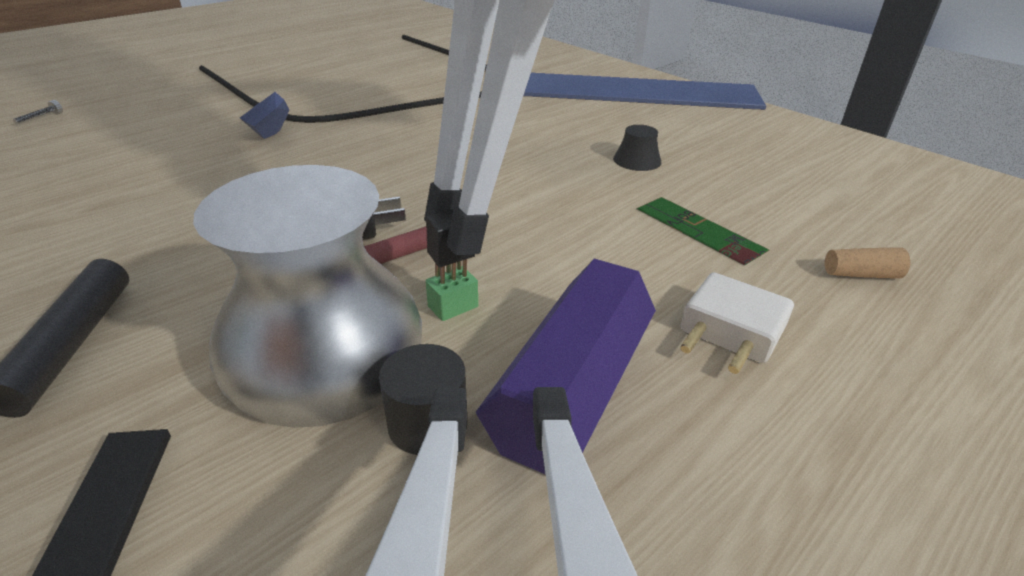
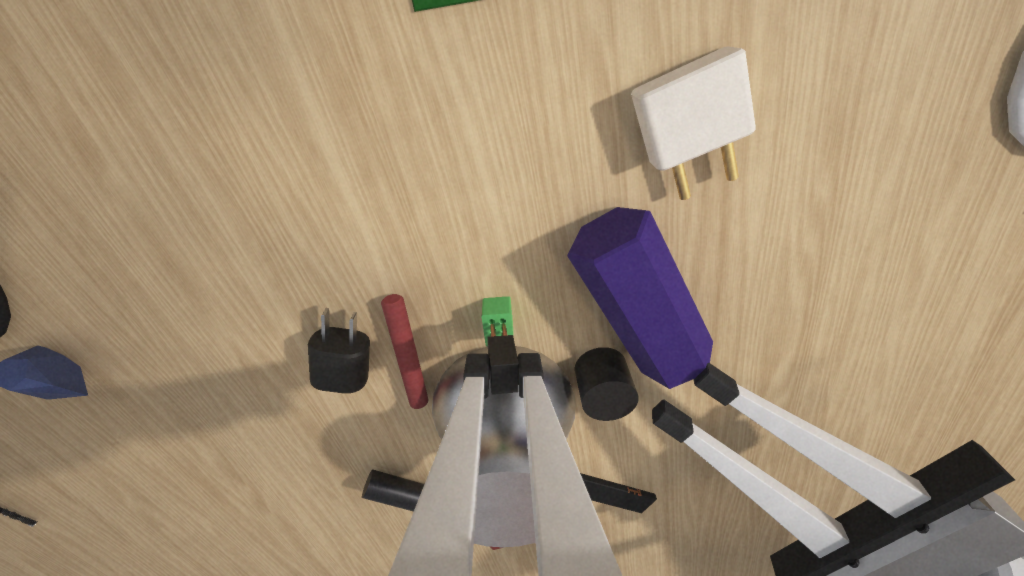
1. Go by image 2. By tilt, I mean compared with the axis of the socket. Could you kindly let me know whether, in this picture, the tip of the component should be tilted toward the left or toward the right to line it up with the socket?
The tip should be tilted toward the right.

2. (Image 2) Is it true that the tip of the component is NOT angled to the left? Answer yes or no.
no

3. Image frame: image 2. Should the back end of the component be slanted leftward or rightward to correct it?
It should be slanted leftward.

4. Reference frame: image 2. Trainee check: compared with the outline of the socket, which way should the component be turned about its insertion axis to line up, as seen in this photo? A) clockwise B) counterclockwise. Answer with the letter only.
B
